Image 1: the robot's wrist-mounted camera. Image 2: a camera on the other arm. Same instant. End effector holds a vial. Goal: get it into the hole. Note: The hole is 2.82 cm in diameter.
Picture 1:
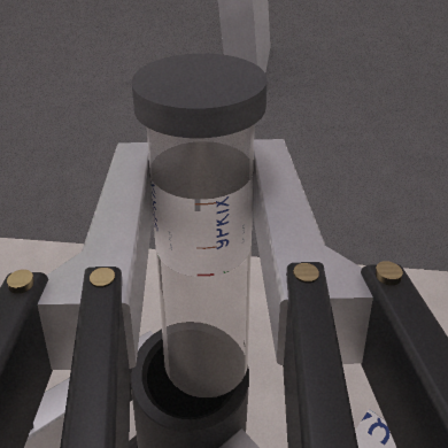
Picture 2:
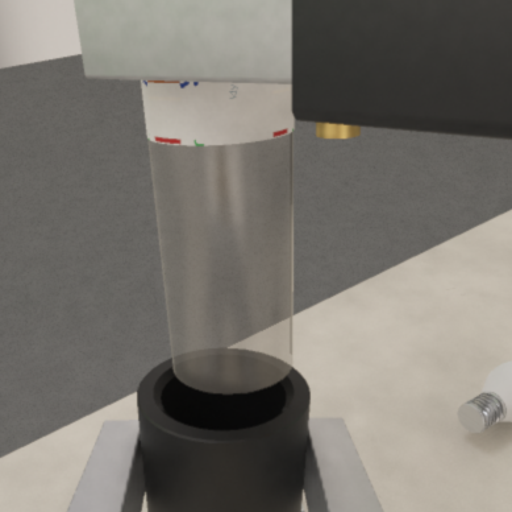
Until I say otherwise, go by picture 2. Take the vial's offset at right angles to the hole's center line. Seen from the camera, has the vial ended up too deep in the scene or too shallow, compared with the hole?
Too deep

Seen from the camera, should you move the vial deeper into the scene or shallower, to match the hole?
Shallower

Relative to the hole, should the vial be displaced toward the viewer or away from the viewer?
Toward the viewer

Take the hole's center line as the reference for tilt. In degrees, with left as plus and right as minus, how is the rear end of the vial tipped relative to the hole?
+3°

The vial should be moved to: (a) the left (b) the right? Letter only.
a

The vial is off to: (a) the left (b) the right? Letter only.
b

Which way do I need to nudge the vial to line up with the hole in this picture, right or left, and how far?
Left, 2.1 mm
